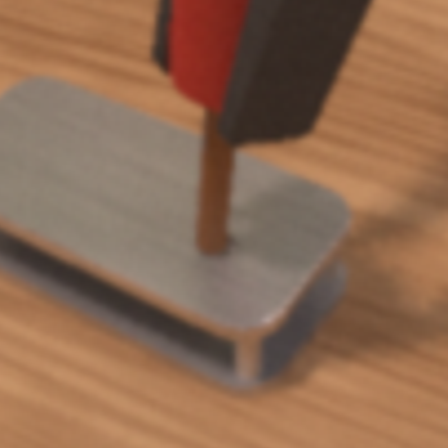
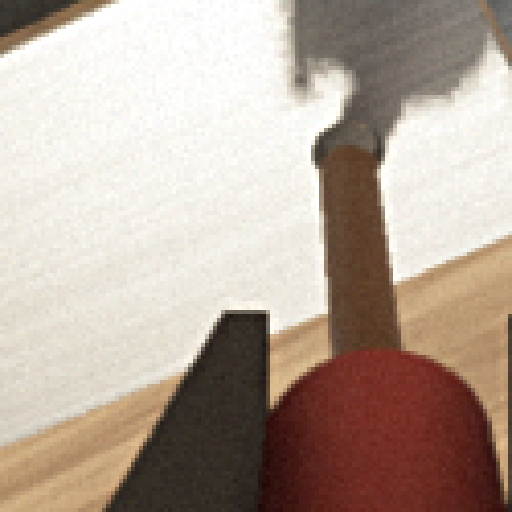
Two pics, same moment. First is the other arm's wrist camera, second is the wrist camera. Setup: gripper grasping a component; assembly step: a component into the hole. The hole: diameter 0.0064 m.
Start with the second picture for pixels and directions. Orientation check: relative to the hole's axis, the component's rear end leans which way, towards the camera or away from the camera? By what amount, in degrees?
4 degrees towards
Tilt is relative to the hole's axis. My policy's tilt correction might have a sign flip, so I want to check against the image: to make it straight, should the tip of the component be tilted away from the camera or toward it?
The tip should be tilted toward the camera.
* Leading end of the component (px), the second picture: (348, 173)
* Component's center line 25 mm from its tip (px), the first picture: (219, 142)
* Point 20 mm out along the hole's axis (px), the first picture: (212, 164)
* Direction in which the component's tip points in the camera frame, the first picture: [-0.09, 0.63, 0.78]
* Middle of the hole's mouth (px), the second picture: (348, 153)
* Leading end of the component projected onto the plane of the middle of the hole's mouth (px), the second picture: (349, 165)
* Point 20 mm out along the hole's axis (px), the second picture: (341, 285)
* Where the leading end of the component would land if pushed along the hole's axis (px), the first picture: (210, 247)
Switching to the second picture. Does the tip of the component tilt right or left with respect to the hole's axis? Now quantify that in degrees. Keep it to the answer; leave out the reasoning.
4 degrees left
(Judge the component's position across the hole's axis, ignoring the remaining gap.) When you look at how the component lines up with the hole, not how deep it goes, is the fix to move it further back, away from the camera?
No
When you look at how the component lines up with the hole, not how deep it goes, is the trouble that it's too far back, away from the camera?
Yes
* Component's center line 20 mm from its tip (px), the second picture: (360, 294)
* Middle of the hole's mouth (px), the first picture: (216, 244)
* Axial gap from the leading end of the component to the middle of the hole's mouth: 0.0013 m
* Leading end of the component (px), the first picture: (210, 242)
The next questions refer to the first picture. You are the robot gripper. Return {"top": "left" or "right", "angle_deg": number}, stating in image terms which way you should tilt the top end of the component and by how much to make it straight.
{"top": "left", "angle_deg": 6}
